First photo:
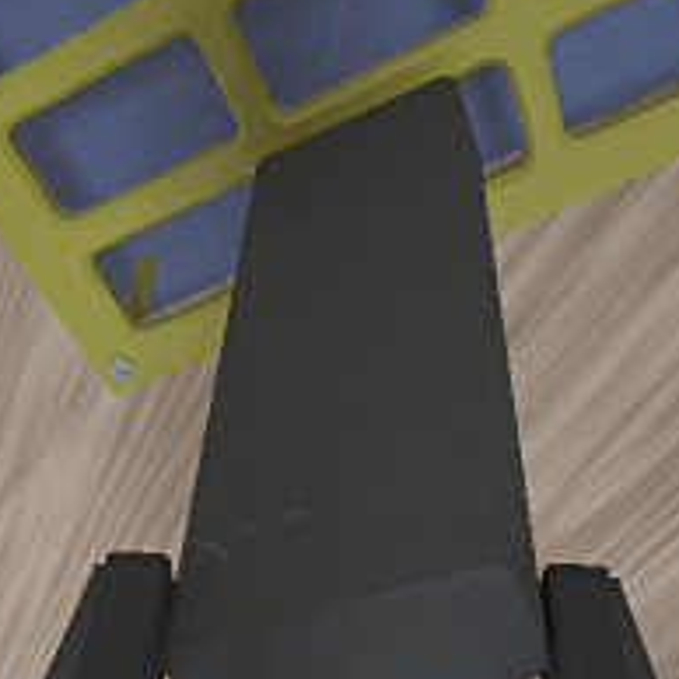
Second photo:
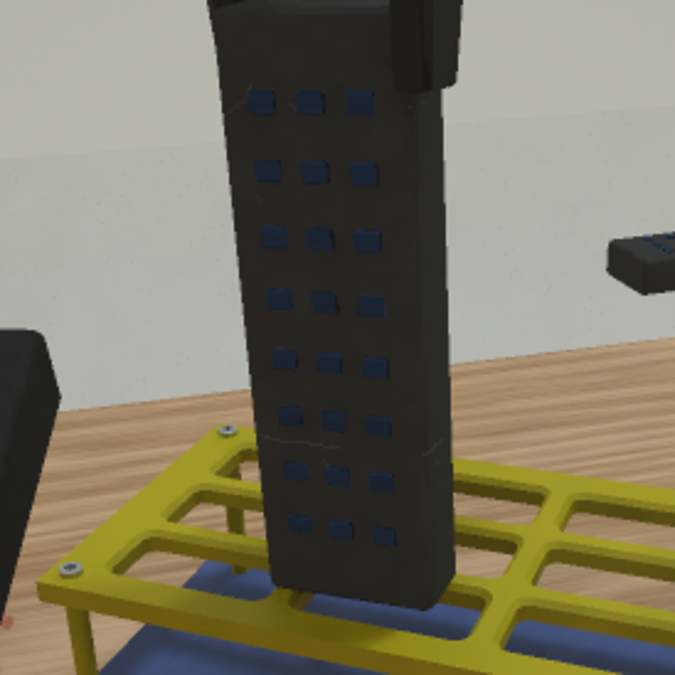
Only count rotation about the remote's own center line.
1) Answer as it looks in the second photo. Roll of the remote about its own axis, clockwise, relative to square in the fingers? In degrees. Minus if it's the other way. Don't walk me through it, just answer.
-24
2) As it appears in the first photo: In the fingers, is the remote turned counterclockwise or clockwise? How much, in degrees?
Counterclockwise, 24°
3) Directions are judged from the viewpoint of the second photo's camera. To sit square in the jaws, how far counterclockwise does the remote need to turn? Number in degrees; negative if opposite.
-24
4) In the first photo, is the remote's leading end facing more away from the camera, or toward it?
Away
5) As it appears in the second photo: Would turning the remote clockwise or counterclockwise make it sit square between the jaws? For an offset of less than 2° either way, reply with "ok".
Clockwise
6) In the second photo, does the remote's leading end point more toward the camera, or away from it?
Away
